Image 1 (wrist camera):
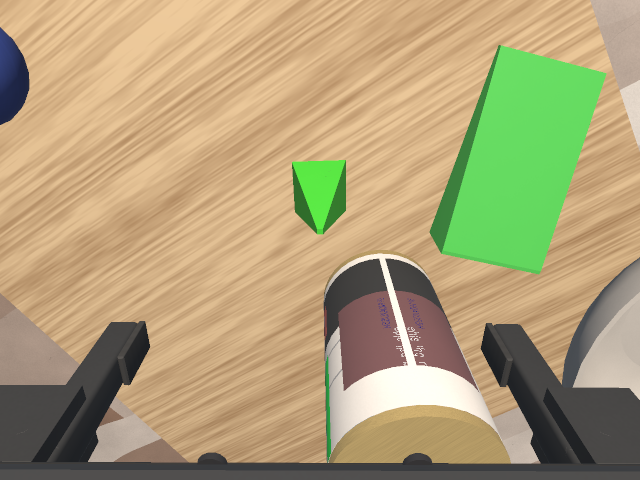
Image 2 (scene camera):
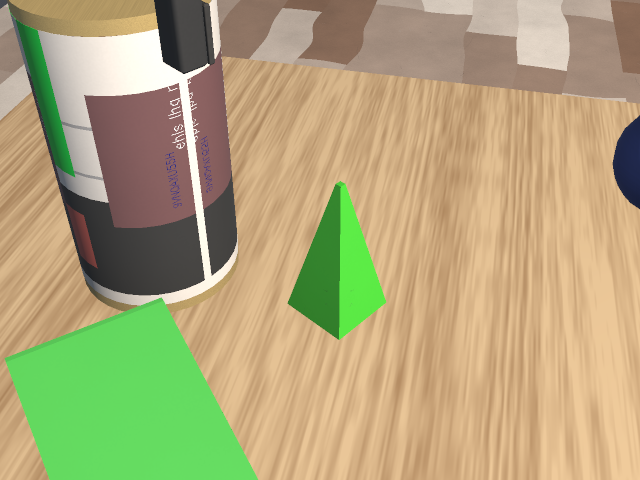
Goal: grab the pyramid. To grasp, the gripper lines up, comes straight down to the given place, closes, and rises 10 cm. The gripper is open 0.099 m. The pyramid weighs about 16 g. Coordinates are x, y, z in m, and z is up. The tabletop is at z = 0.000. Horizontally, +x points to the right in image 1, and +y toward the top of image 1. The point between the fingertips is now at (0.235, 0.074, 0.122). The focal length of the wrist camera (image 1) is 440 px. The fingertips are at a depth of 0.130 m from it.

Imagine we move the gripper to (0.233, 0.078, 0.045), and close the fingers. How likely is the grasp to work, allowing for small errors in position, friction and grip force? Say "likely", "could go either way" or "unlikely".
likely

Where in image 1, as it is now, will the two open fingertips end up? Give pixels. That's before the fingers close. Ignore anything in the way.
(201, 219) and (421, 220)

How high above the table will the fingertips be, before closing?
0.045 m
